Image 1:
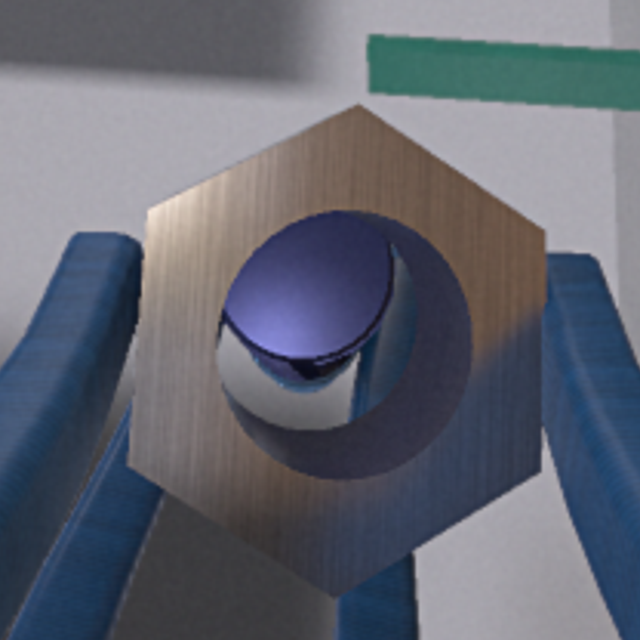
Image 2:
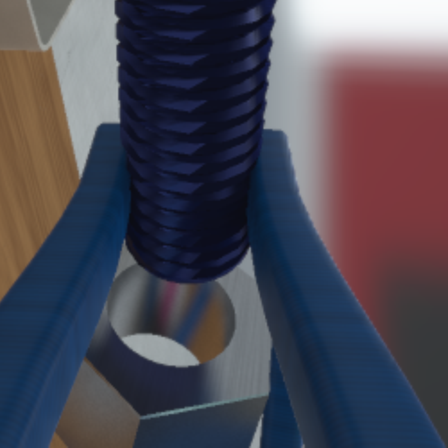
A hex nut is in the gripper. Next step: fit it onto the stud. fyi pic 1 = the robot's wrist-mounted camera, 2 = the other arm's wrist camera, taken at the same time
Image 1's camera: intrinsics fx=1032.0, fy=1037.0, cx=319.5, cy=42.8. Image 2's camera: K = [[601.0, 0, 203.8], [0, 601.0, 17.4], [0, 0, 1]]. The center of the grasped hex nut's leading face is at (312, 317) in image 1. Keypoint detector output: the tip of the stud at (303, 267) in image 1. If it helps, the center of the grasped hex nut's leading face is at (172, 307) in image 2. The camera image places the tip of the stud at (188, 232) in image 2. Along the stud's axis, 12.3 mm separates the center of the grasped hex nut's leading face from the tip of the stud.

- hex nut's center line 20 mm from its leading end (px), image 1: (346, 342)
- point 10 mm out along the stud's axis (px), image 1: (302, 256)
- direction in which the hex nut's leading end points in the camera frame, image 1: [-0.17, 0.14, 0.98]
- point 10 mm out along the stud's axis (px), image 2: (187, 269)
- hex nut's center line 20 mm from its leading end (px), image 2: (151, 385)
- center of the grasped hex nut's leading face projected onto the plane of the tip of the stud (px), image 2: (172, 261)
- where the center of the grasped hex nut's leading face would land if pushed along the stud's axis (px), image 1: (312, 324)
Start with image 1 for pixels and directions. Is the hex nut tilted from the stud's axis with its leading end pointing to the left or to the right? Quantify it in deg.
left, 9°
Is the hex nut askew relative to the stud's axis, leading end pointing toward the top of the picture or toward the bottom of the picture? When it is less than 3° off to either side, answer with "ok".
up
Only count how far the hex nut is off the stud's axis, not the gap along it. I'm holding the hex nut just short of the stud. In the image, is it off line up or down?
down
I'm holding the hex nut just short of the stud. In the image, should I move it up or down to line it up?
up
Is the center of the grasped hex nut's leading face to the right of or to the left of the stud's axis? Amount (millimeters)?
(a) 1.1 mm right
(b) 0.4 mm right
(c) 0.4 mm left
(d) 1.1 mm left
a
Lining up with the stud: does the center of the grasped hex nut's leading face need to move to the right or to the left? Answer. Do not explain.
left
